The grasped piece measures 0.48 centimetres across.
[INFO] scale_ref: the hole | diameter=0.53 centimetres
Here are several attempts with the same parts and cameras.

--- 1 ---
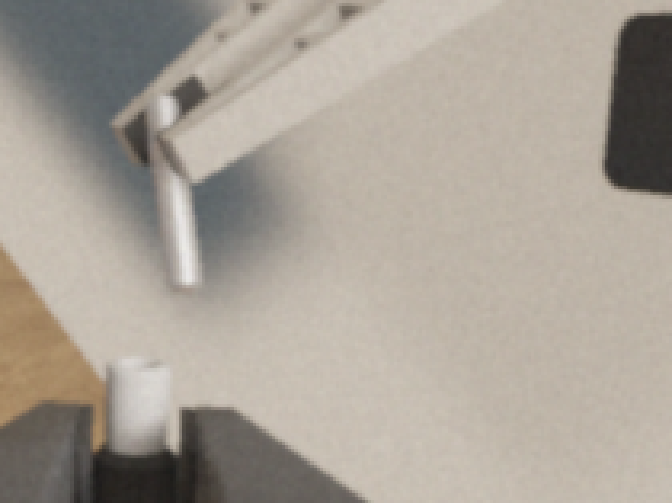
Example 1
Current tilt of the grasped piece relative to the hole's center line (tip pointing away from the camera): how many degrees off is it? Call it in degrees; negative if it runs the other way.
-20

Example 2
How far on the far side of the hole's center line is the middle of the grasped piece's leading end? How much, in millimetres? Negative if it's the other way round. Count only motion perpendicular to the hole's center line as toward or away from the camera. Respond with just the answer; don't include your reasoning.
-1.7

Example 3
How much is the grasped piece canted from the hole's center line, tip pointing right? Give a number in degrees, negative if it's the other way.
9

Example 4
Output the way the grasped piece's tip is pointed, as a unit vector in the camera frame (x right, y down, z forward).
[0.12, 0.98, -0.14]

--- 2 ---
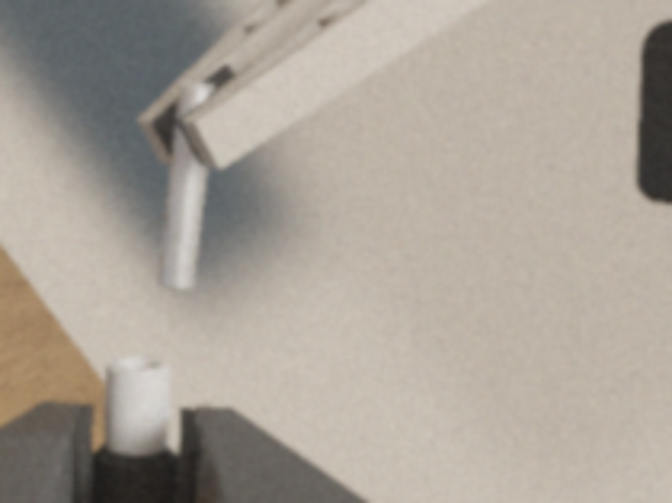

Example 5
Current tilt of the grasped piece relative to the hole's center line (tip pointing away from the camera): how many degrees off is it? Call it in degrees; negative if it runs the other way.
3

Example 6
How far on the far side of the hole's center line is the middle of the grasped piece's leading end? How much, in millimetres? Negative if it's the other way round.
-2.2

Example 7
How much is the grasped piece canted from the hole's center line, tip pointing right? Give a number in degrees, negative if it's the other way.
-4

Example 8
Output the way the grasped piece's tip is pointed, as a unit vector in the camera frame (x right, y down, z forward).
[-0.10, 0.96, 0.24]

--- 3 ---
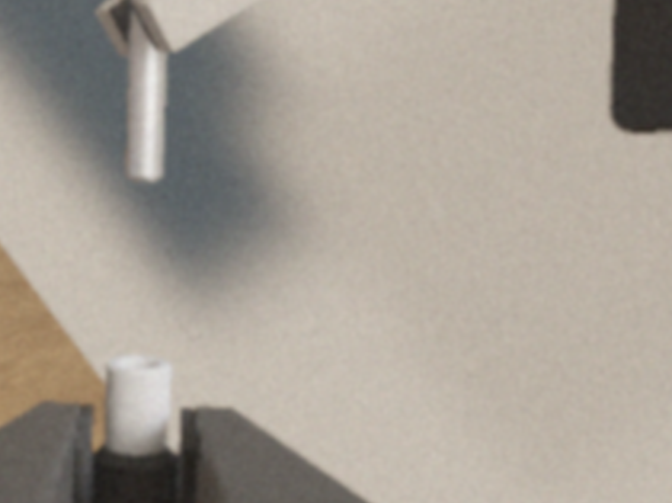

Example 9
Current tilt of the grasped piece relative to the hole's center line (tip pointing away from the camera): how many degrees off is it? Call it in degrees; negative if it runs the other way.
0

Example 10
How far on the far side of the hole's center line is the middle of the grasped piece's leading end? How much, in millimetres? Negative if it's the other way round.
0.0

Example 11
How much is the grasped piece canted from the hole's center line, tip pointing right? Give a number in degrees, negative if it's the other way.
0

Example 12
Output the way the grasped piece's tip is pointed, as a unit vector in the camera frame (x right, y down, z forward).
[-0.03, 0.98, 0.20]

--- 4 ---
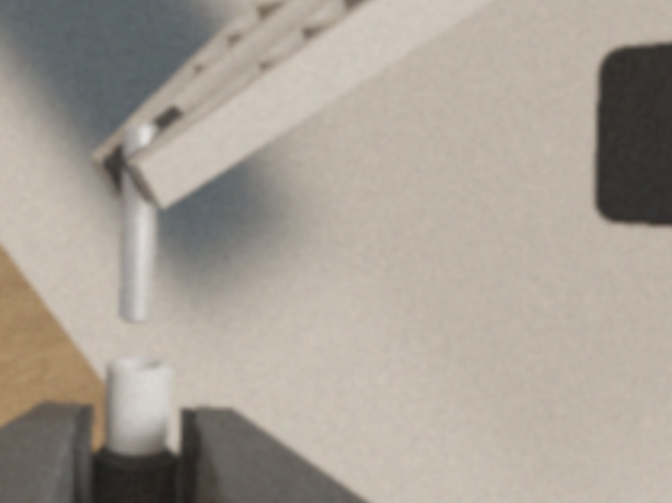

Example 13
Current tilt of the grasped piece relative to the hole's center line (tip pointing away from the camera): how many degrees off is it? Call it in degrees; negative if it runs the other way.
0

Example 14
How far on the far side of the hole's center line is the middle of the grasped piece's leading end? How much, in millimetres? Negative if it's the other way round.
1.1

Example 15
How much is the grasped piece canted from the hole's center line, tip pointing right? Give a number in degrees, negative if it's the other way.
0

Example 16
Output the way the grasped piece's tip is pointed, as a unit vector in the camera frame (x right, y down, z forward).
[-0.03, 0.98, 0.20]

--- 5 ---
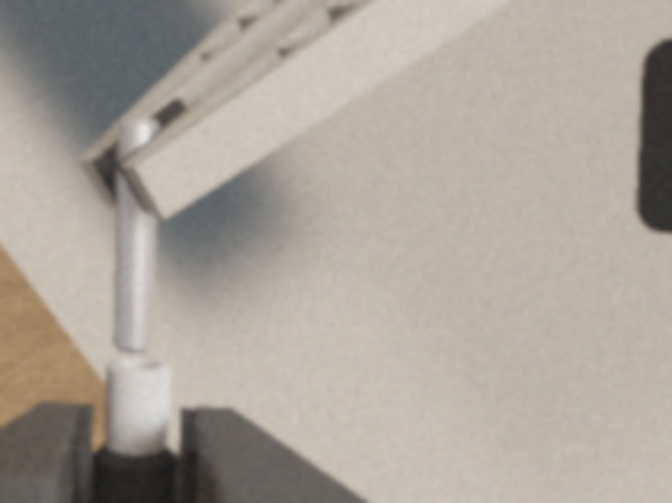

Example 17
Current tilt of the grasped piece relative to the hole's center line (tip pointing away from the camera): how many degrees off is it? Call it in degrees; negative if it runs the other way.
0

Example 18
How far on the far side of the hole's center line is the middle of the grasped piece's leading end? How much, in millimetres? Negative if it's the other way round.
-19.2

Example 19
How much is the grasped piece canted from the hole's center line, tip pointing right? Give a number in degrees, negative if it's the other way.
0

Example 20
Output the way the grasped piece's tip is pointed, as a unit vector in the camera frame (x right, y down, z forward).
[-0.03, 0.98, 0.20]

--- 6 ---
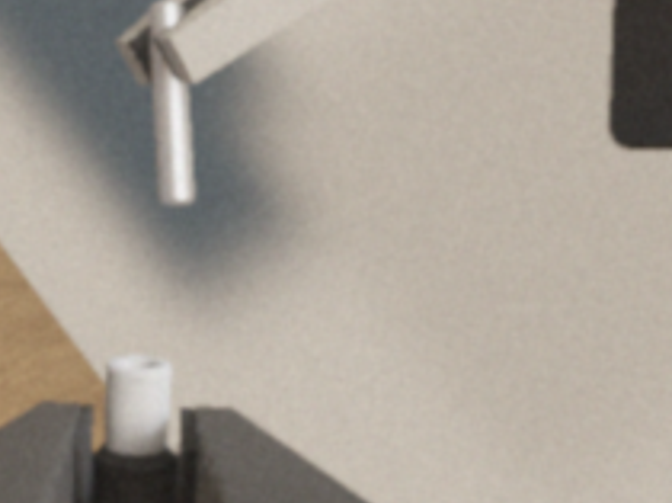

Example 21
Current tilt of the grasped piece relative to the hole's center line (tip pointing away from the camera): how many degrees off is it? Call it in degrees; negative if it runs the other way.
-8

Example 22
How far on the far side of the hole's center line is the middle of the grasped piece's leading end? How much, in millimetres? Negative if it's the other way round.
2.9

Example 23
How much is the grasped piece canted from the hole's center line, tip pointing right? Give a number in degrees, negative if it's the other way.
5

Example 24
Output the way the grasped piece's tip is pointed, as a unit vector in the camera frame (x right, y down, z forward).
[0.06, 1.00, 0.06]

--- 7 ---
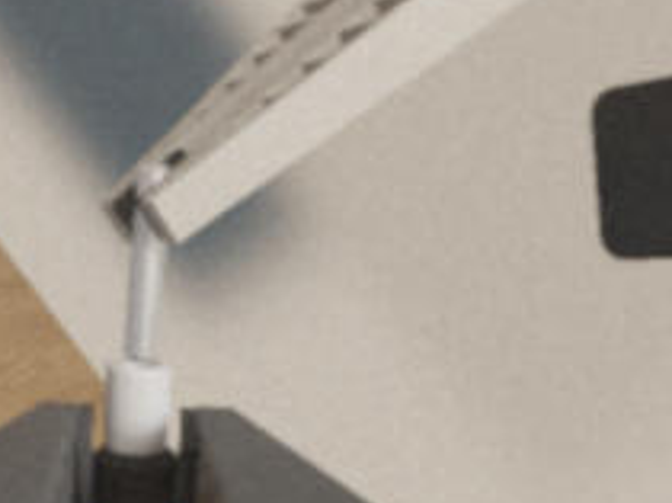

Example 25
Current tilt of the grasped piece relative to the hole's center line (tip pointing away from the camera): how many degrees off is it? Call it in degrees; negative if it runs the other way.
0

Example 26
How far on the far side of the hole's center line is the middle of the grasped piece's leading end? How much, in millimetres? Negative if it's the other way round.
2.0

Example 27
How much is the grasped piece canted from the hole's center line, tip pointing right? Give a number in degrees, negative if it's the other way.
-3

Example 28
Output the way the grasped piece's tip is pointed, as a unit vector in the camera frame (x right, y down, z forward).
[-0.08, 0.98, 0.20]

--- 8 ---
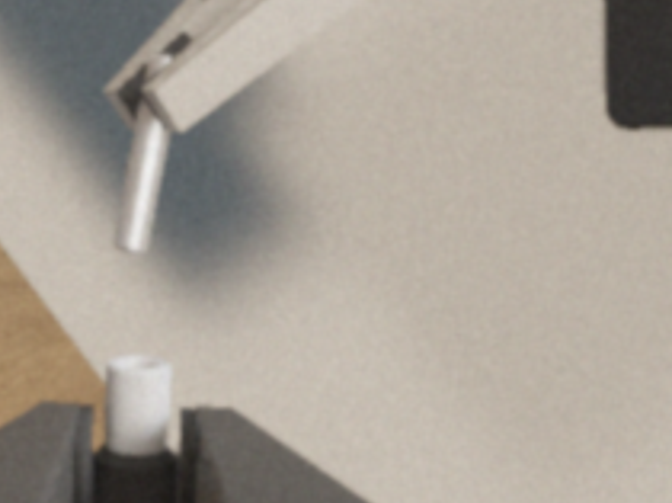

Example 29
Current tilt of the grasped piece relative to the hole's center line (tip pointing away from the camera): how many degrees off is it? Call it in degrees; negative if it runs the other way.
-8

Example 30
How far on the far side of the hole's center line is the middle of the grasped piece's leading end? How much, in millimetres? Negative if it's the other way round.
2.6

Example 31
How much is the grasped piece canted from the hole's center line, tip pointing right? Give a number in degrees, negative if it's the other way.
-9

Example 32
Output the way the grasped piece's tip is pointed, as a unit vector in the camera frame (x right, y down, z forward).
[-0.19, 0.98, 0.06]
